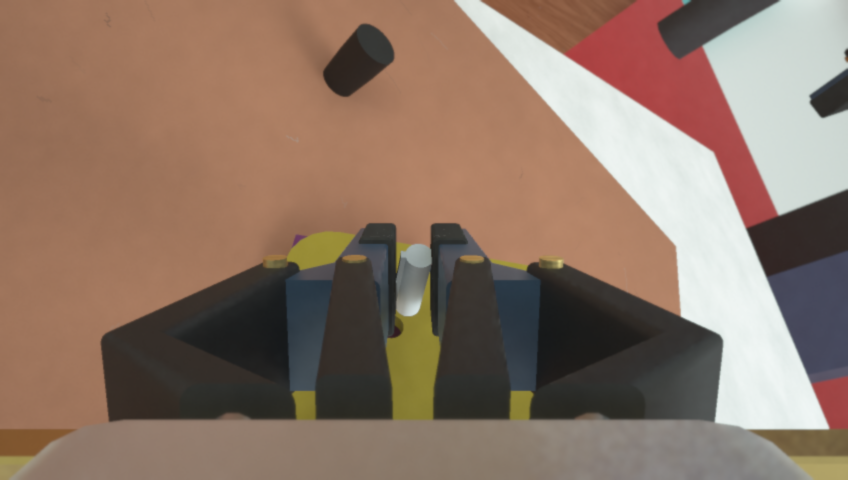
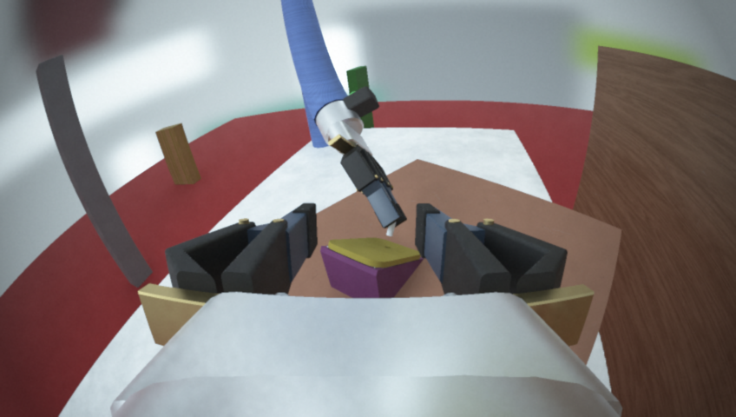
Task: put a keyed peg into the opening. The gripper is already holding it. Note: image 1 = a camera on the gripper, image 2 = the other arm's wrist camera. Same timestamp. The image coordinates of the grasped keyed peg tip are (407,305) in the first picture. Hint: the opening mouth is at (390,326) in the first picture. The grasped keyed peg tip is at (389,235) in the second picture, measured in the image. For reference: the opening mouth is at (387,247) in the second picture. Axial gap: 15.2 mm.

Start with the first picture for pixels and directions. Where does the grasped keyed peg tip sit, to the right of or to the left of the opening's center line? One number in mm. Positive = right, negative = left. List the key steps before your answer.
Tip at (407,305), opening at (390,326)
Gap along the axis ≈ 15.2 mm
Pushed straight in, it lands at (401,328)
Its miss has a component of 10.8 px right
Scale that way ≈ 3.12 px/mm
Offset = 10.8 / 3.12 = 3.5 mm
So: 3.5

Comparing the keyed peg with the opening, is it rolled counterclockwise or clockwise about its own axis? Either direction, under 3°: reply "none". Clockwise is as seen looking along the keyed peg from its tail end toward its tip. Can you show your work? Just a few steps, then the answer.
Across its tip, its midline runs from (393,304) to (421,306)
Matched to the opening, that would run from (393,302) to (421,307)
So it's rolled about 7° counterclockwise
So: counterclockwise
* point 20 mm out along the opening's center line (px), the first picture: (397,295)
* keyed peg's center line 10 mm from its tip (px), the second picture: (391,227)
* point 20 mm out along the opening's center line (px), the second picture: (391,231)
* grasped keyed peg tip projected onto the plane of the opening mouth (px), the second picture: (386,247)

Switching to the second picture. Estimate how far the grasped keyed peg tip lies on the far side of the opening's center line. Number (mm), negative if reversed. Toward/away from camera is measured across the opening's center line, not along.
-3.1
